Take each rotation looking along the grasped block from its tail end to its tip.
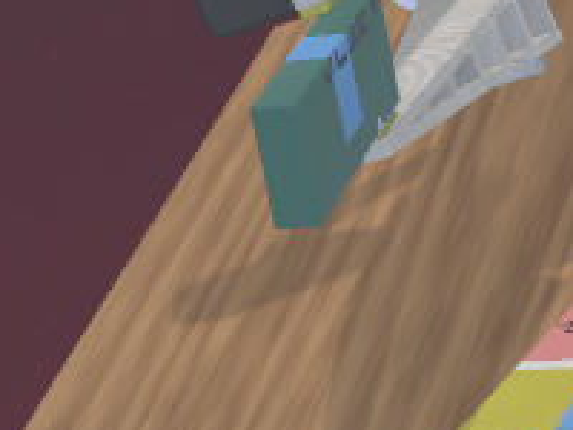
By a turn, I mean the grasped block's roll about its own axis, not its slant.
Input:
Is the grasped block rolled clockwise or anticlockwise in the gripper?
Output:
Anticlockwise
